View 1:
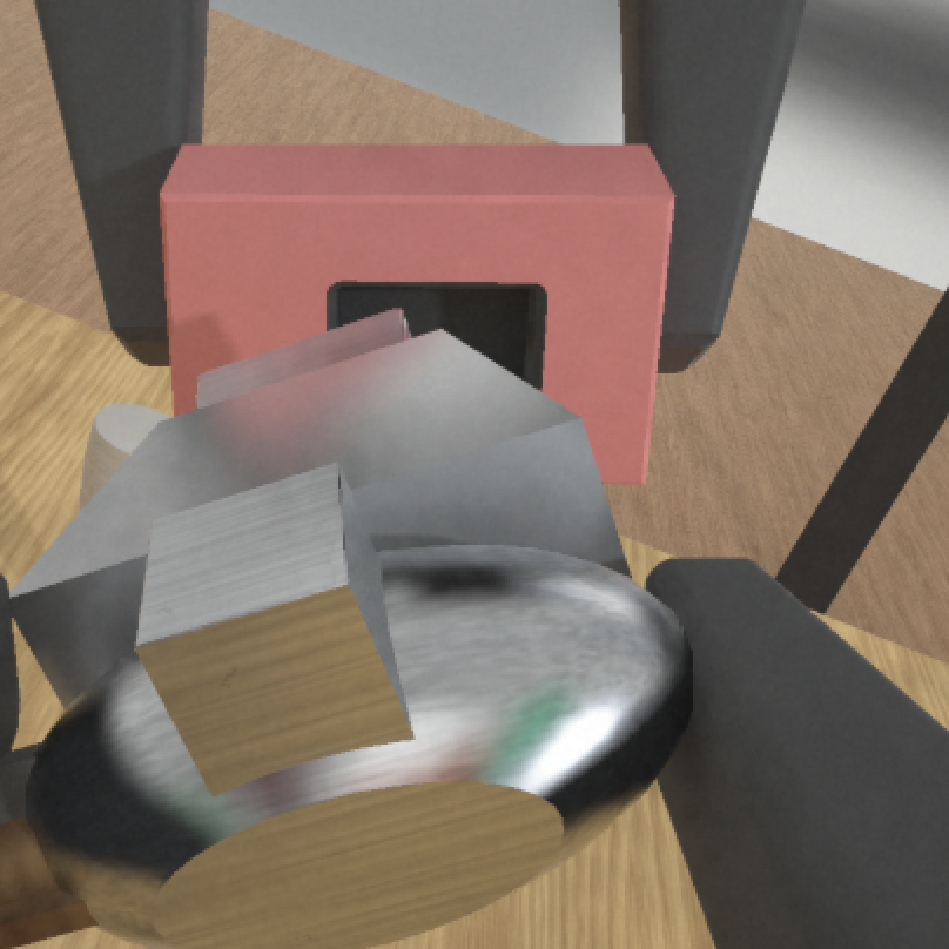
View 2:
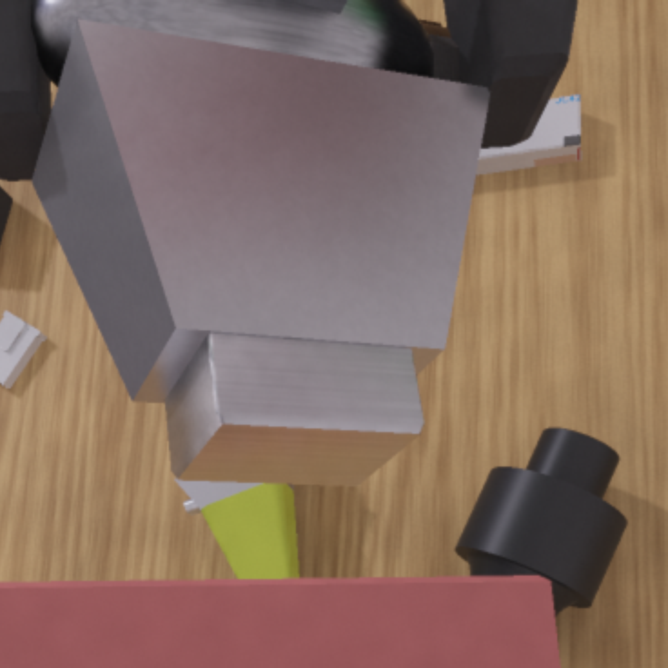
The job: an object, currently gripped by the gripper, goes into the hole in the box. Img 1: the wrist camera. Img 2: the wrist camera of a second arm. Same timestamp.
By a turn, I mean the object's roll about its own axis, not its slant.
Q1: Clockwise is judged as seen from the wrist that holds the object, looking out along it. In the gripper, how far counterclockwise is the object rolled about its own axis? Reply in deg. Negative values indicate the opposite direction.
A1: 19.1

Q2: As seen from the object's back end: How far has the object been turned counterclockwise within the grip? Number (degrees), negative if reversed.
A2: 19.1

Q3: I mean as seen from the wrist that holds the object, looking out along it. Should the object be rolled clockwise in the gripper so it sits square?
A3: yes

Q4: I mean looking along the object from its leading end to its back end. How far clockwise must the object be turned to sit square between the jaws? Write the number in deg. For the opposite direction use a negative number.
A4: -19.1

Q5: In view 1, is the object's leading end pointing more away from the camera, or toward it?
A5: away
